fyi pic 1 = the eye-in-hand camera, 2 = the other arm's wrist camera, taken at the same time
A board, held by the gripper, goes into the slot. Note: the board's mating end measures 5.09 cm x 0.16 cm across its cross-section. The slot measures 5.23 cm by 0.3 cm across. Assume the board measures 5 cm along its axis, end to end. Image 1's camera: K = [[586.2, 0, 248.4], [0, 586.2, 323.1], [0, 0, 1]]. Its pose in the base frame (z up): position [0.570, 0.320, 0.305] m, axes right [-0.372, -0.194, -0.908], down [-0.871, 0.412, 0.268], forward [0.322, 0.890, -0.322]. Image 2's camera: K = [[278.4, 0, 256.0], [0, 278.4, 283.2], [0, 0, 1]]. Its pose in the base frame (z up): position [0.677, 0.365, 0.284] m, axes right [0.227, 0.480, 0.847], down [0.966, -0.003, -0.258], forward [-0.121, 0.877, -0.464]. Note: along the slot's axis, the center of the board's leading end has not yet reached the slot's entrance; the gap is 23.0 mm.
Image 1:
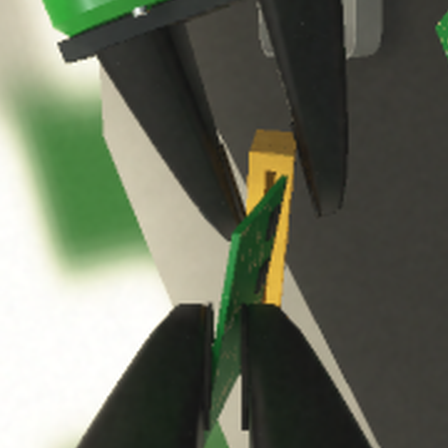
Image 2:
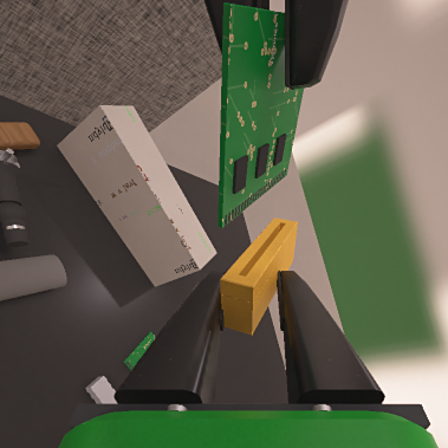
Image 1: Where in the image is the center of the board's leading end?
(266, 266)
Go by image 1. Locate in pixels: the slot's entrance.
(264, 252)
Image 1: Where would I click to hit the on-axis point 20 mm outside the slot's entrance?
(259, 283)
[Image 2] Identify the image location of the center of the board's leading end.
(257, 197)
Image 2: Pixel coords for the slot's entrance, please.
(265, 244)
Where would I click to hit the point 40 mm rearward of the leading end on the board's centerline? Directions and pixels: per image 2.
(275, 62)
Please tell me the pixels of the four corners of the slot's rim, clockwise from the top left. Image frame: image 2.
(280, 222), (286, 223), (245, 276), (238, 274)
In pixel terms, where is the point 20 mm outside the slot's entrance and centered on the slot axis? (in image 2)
(268, 200)
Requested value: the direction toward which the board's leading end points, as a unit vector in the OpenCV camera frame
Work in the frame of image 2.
[-0.12, 0.71, 0.70]
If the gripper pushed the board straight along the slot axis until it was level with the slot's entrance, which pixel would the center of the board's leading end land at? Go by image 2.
(256, 251)
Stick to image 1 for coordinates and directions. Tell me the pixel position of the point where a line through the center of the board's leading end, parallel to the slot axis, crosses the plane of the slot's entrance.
(272, 231)
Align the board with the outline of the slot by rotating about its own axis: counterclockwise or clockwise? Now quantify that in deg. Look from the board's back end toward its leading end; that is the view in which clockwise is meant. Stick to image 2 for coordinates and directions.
counterclockwise, 6°
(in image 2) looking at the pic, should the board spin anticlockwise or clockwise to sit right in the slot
anticlockwise
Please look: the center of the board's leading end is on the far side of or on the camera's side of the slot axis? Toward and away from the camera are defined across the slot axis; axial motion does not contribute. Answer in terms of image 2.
camera's side
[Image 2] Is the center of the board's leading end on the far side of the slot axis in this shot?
no
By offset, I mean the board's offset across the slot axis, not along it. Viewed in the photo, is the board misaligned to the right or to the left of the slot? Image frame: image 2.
Left
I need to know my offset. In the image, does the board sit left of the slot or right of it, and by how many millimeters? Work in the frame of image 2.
Left of it, 4.1 mm
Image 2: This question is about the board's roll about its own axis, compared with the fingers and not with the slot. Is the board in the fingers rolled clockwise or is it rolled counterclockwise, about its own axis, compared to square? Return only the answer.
clockwise
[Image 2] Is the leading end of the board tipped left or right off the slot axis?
left
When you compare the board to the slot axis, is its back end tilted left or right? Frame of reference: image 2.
right
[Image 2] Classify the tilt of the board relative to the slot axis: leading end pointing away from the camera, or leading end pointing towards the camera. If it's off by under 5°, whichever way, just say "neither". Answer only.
away
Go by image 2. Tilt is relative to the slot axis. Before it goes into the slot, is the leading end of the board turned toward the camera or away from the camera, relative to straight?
away
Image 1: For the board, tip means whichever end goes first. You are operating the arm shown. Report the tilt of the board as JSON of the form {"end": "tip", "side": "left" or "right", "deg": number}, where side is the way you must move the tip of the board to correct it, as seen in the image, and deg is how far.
{"end": "tip", "side": "left", "deg": 8}
